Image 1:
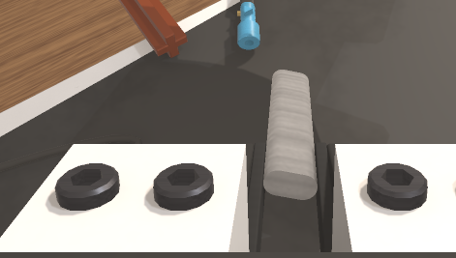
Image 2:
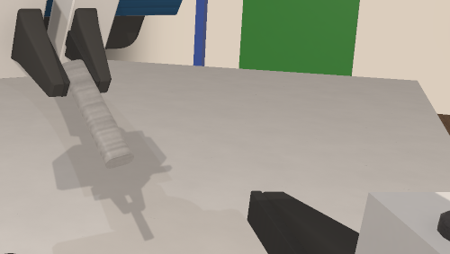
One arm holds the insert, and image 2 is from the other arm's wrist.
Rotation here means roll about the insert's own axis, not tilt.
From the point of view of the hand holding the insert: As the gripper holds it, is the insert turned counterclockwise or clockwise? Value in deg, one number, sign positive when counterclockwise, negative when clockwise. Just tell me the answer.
-12
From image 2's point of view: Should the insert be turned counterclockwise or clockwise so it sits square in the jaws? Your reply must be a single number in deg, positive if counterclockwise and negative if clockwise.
-12
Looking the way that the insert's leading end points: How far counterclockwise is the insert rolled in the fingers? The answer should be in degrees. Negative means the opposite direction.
-12
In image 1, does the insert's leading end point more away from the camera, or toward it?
Away
